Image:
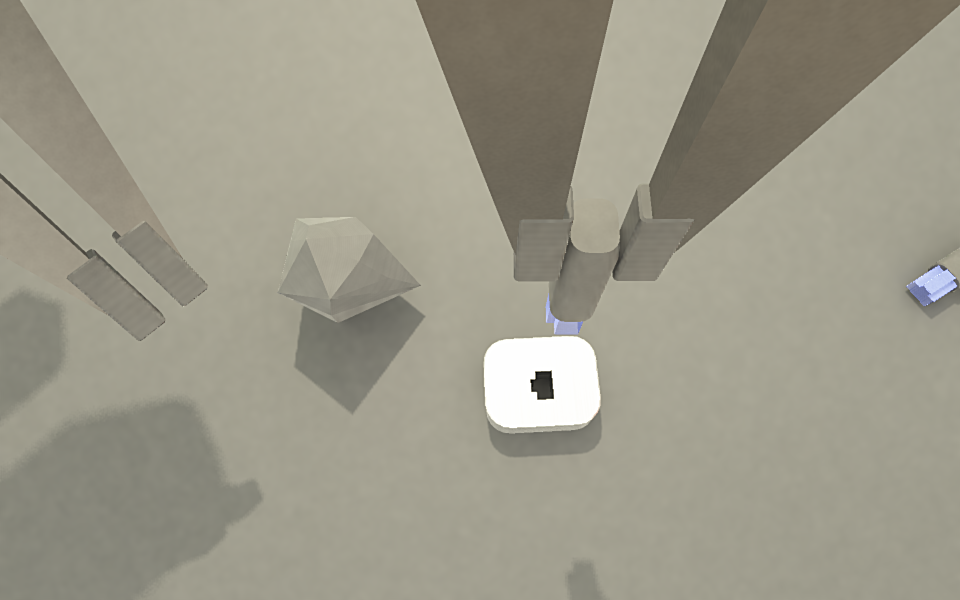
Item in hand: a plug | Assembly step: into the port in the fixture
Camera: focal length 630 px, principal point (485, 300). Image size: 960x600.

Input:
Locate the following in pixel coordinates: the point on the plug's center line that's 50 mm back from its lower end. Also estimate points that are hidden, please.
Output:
(590, 236)
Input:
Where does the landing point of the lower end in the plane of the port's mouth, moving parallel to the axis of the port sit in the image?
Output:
(542, 385)
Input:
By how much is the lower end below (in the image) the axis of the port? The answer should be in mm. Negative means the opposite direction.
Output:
0.0
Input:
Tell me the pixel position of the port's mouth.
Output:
(544, 385)
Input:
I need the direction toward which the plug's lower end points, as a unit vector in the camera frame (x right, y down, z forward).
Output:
[0.01, 0.35, 0.94]
